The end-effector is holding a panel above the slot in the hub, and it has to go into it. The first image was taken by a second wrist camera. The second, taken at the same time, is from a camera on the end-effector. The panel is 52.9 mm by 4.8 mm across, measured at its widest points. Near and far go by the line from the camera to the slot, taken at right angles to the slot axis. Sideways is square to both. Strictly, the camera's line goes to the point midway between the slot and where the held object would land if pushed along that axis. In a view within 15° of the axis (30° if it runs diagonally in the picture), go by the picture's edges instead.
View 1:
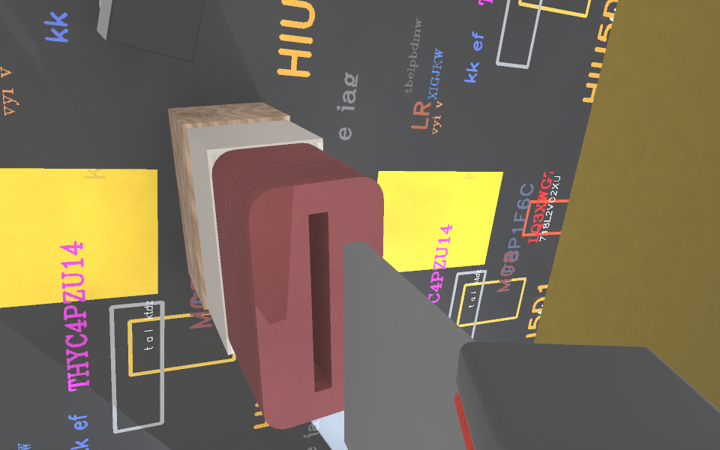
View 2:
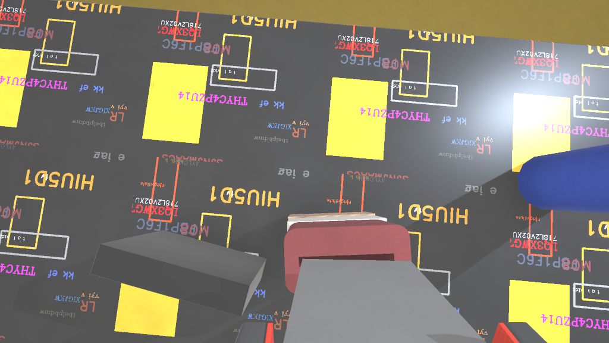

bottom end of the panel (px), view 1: (353, 346)
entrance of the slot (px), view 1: (321, 307)
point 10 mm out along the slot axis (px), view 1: (336, 325)
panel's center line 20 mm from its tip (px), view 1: (383, 392)
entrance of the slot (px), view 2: (346, 259)
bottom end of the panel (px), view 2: (355, 264)
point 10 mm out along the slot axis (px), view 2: (349, 264)
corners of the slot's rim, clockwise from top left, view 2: (298, 256), (394, 253), (394, 262), (298, 266)
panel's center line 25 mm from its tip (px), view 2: (363, 286)
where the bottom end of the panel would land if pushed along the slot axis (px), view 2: (349, 257)
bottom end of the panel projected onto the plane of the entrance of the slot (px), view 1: (326, 312)
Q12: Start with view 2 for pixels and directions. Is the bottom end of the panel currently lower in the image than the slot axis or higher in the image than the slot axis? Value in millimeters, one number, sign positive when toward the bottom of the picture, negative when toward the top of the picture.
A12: -1.4
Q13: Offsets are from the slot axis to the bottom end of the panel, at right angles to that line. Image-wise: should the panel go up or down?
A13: Down
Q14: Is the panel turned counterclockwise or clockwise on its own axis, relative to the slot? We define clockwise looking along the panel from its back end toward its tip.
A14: clockwise
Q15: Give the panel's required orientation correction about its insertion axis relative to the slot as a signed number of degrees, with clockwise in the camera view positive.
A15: -2°
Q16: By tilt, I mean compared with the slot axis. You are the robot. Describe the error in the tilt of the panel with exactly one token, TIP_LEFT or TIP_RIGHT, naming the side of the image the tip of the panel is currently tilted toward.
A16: TIP_RIGHT
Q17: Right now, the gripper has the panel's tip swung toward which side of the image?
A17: Right
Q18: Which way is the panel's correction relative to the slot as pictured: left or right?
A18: Left
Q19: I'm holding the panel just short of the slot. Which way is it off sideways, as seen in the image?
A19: Right.
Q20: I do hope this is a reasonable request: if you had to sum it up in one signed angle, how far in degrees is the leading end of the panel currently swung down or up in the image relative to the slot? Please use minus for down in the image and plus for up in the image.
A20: +7°
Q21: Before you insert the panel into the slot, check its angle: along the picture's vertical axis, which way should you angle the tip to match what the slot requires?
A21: Down
